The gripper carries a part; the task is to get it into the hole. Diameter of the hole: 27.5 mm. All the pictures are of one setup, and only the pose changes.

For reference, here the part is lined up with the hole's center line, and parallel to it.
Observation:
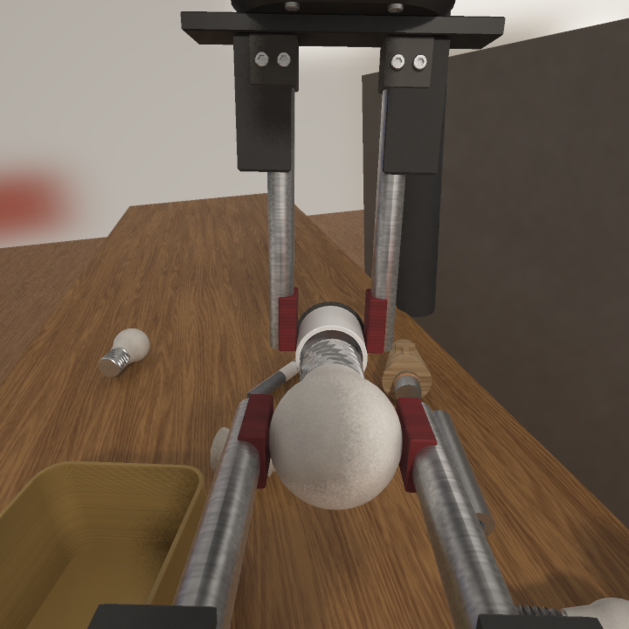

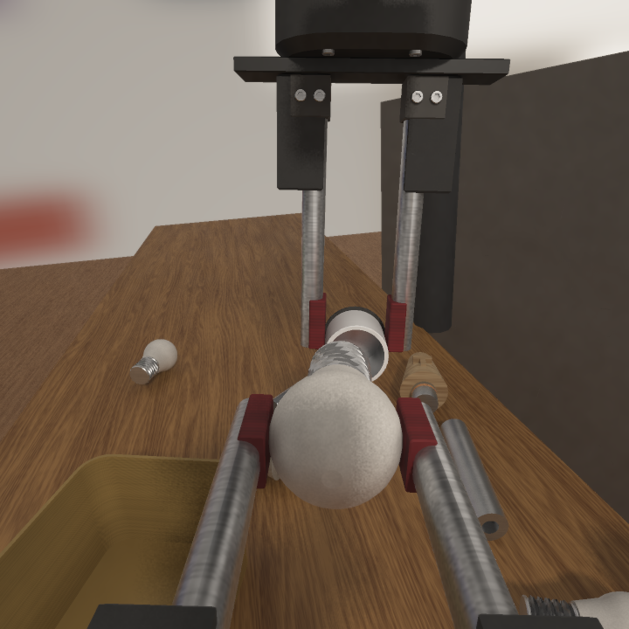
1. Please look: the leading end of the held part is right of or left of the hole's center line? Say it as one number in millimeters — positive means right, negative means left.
-7
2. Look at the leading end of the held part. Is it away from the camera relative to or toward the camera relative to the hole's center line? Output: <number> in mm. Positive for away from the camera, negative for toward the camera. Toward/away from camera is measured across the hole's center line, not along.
-7
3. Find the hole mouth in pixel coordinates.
(356, 356)
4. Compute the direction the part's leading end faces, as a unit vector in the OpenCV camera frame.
[0.08, -0.30, 0.95]
